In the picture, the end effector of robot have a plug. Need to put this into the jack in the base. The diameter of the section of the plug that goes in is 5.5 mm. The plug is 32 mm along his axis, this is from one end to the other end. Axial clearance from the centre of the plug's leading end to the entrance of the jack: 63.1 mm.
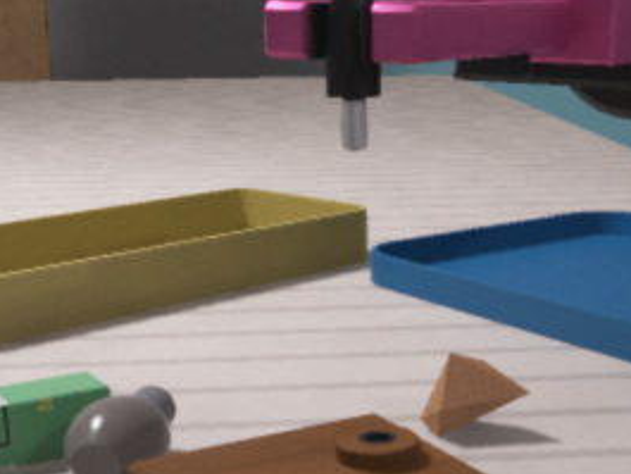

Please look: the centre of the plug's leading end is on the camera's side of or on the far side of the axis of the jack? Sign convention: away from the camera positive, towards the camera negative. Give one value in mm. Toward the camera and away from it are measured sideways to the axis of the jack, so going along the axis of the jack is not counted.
+3.3
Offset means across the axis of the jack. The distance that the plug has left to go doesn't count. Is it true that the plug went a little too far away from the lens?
Yes
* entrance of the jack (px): (377, 437)
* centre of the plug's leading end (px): (354, 149)
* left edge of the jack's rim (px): (363, 437)
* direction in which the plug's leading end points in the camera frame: [0.01, 0.95, 0.31]
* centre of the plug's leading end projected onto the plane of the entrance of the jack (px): (358, 432)
